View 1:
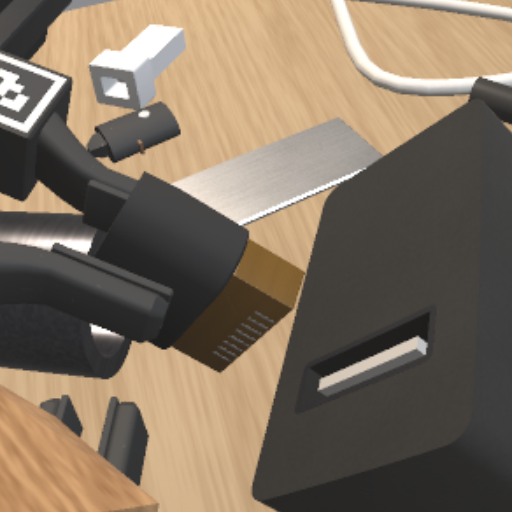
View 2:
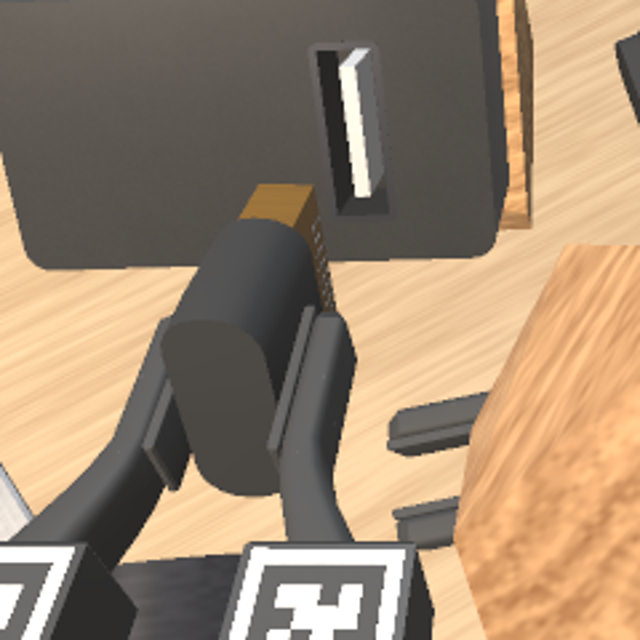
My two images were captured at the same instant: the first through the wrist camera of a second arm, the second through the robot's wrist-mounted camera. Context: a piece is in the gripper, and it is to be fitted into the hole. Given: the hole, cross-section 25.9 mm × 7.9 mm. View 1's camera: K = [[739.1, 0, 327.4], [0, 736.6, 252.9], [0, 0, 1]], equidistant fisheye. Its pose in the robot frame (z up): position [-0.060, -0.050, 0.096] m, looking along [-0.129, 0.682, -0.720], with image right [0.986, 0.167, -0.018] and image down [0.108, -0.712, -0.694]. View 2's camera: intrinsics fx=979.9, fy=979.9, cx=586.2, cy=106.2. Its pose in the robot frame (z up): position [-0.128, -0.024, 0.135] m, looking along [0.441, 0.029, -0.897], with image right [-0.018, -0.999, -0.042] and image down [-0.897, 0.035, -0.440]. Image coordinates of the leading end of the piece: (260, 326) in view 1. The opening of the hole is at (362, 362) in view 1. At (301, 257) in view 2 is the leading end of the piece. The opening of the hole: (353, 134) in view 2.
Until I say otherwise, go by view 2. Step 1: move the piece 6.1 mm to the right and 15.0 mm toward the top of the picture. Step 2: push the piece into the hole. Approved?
Not yet. Swing the piece's tail end 12° toward the top of the picture, pivoting on its leading end. Then make that move, and slide it straight in.
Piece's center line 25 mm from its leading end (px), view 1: (126, 249)
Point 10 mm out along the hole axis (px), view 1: (314, 327)
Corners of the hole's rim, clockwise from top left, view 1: (308, 367), (430, 311), (425, 355), (299, 407)
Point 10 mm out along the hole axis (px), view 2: (336, 159)
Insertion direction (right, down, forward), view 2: [0.02, -0.31, 0.95]
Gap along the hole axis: 10.1 mm
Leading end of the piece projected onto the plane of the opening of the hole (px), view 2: (321, 227)
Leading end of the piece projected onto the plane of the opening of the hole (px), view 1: (304, 357)
